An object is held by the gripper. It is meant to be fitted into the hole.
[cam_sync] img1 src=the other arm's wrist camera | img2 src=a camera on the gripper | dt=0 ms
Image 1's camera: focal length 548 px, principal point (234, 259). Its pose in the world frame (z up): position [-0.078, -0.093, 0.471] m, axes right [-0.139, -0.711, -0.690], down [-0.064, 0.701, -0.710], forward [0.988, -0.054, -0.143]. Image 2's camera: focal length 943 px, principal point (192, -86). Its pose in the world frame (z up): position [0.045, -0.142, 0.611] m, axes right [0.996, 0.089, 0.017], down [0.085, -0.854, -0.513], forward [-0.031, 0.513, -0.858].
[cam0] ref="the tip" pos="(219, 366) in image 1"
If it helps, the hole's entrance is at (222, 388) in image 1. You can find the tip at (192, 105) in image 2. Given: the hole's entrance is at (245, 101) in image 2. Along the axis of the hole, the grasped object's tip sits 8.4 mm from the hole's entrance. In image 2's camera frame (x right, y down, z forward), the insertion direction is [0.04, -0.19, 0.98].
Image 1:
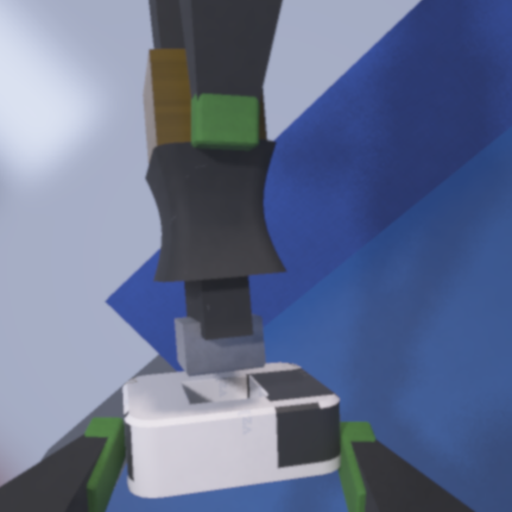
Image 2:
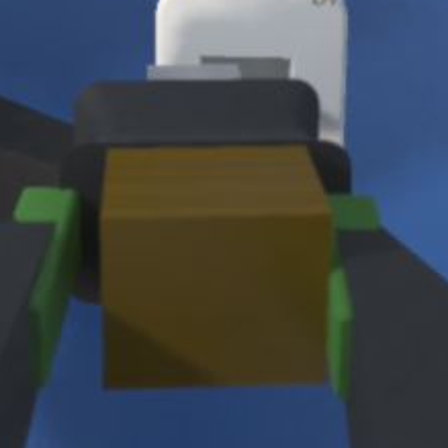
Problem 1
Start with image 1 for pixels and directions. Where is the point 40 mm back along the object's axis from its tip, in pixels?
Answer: (205, 188)
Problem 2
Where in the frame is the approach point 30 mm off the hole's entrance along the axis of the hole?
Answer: (217, 265)
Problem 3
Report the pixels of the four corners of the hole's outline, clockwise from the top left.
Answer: (181, 382), (249, 375), (267, 395), (191, 404)
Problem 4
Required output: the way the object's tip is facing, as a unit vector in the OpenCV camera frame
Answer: [0.08, 1.00, -0.01]
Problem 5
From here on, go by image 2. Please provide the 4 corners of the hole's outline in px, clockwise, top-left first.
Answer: (200, 57), (291, 59), (289, 144), (200, 142)
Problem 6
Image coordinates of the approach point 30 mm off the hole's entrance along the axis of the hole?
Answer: (247, 169)
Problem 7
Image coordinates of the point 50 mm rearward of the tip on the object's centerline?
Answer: (208, 237)
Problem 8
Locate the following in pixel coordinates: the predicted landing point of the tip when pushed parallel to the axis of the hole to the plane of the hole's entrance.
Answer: (193, 89)
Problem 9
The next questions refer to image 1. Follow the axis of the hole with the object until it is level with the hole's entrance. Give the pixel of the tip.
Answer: (221, 402)
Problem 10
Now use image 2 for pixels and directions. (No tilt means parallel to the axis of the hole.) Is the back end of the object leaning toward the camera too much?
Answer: Yes
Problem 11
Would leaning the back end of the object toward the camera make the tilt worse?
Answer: Yes
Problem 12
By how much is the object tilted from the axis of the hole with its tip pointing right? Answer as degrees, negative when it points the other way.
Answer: -5
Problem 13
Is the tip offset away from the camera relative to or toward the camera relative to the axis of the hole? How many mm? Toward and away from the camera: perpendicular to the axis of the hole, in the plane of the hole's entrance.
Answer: toward, 2.0 mm
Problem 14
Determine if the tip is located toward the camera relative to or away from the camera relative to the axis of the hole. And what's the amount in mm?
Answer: toward, 2.0 mm
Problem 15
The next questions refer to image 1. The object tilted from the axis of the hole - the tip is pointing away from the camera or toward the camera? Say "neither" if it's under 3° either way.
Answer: toward
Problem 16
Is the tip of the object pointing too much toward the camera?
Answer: Yes
